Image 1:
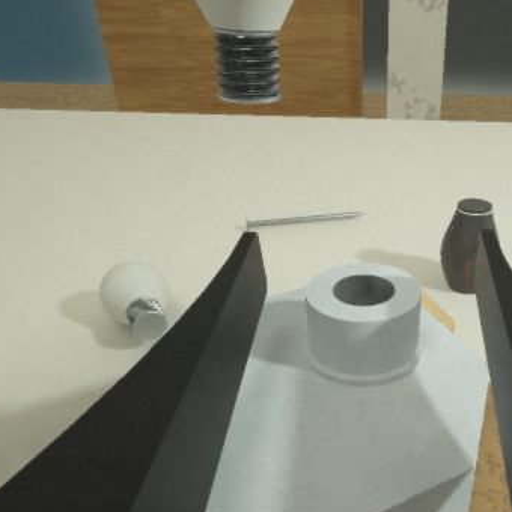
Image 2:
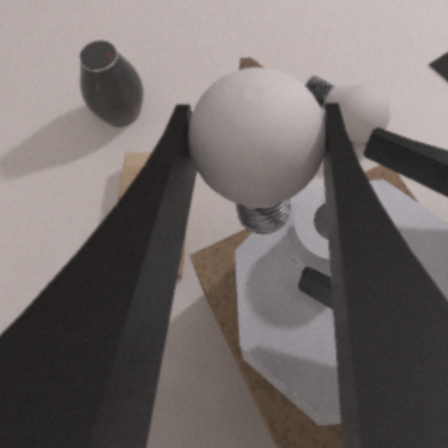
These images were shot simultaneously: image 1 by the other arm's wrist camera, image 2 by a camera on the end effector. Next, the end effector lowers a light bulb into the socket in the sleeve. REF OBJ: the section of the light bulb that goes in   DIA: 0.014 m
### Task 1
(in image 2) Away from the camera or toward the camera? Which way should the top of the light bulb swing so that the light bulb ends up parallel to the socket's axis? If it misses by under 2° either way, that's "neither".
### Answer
Toward

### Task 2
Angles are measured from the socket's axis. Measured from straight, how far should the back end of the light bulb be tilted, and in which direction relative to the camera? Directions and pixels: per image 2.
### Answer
3°, toward the camera

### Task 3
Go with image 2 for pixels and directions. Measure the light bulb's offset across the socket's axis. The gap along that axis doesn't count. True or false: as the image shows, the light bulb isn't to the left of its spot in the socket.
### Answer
False

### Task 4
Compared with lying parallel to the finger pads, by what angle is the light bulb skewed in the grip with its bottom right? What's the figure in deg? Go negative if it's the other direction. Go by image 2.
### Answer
0

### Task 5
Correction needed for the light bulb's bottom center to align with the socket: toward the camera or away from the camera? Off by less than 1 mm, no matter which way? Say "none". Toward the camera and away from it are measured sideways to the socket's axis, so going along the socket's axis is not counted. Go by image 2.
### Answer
Away

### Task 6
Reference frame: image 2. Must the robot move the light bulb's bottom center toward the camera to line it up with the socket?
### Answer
No
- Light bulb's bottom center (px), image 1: [249, 97]
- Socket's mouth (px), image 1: [363, 289]
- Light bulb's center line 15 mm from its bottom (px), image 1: [245, 21]
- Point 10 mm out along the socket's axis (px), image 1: [363, 252]
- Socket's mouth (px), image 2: [336, 220]
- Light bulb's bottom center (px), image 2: [263, 211]
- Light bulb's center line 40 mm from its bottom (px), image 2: [255, 110]
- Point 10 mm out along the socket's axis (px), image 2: [338, 206]
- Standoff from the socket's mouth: 41.4 mm
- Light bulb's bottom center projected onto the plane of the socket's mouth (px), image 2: [269, 272]
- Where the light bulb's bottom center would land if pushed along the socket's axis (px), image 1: [267, 264]
